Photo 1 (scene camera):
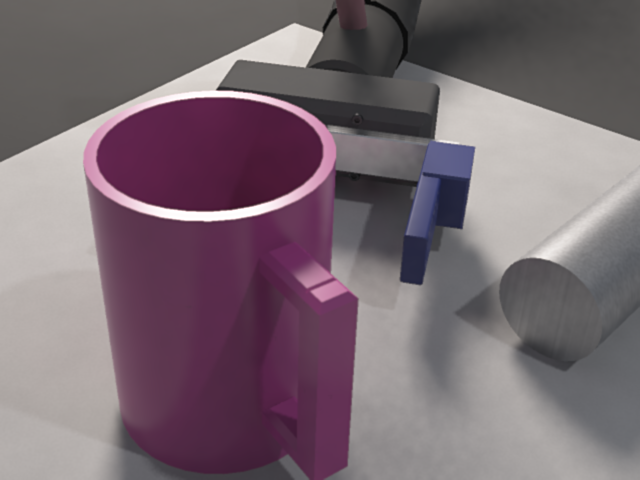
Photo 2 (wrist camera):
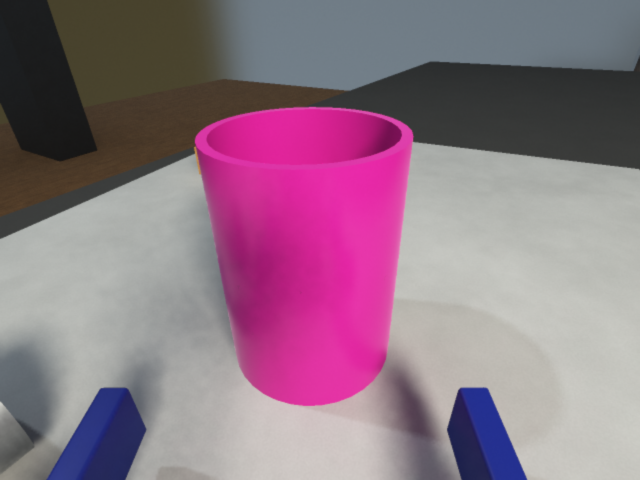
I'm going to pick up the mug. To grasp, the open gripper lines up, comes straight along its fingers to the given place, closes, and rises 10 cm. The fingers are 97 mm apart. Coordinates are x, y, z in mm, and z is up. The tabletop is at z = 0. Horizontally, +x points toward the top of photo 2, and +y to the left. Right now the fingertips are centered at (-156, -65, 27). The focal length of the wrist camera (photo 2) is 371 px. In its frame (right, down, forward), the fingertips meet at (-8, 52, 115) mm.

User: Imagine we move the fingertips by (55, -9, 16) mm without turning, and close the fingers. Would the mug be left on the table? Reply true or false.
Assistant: false

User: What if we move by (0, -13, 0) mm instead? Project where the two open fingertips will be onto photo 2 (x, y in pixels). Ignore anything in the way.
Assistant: (180, 409) and (494, 409)
